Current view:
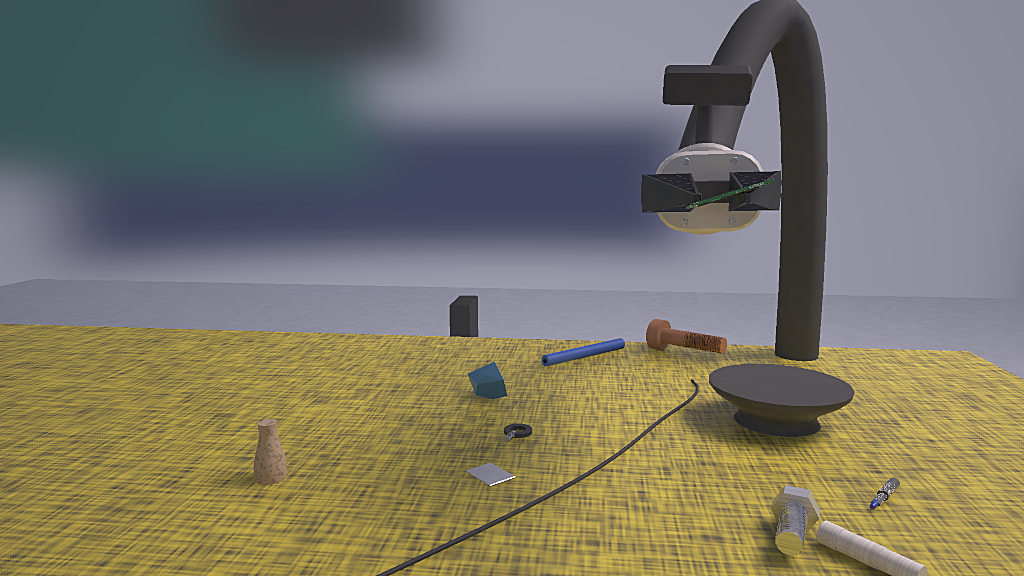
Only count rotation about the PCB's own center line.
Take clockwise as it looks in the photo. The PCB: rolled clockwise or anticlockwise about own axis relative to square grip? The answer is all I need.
Anticlockwise
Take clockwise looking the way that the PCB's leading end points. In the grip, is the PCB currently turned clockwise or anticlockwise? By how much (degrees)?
Clockwise, 17°
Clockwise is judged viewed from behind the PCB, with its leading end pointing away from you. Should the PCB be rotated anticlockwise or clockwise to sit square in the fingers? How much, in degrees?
Anticlockwise, 17°
